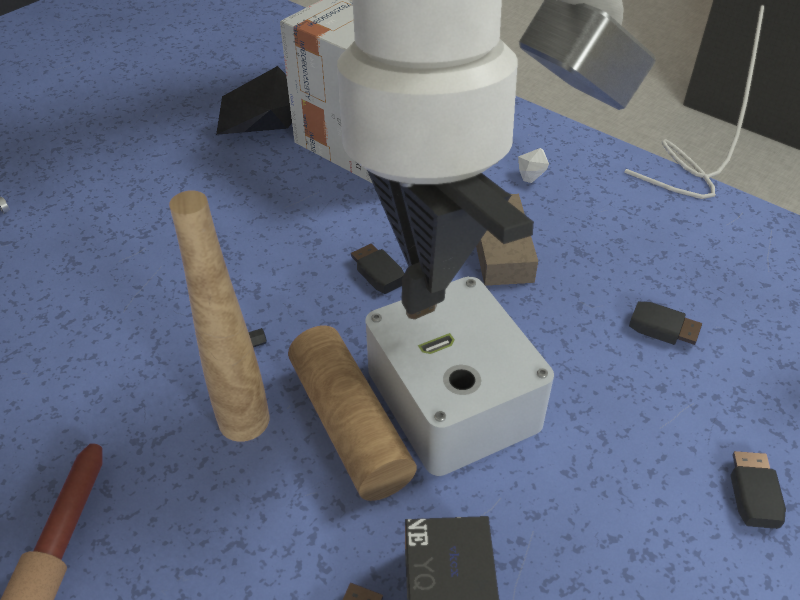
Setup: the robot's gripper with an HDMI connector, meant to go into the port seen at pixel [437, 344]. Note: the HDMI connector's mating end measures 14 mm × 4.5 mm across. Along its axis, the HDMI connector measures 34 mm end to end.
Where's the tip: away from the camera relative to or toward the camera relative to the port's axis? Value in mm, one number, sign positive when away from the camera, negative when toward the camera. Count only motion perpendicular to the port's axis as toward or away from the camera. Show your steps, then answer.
Tip at [422, 311], port at [437, 344]
Gap along the axis ≈ 16.3 mm
Pushed straight in, it lands at [421, 336]
Its miss has a component of 7.7 px away from the camera
Scale that way ≈ 1.68 px/mm
Offset = 7.7 / 1.68 = 4.6 mm
Answer: 4.6
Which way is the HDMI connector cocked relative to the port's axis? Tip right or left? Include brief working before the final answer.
Tip at [422, 311]
20 mm back along its center line: [424, 286]
If it were straight, that would be at [422, 279]
The difference has a component of 1.4 px right
At about 2.38 px/mm, that's 1.4 / 2.38 = 0.6 mm
Its back end leans asin(0.6 / 20) = 2° that way, so its tip points left
Answer: Left
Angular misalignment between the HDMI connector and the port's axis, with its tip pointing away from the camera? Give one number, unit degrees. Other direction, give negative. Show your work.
If it were straight, the HDMI connector would be seen about 43° from end-on
It's seen about 32° from end-on
Its back end leans 43 - 32 = 11° toward the camera, so its tip points away from the camera
Answer: 11
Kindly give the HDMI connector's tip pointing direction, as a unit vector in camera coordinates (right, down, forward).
[-0.01, 0.54, 0.84]
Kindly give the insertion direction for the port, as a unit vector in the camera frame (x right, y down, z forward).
[0.01, 0.69, 0.72]
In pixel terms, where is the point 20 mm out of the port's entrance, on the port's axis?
[438, 314]
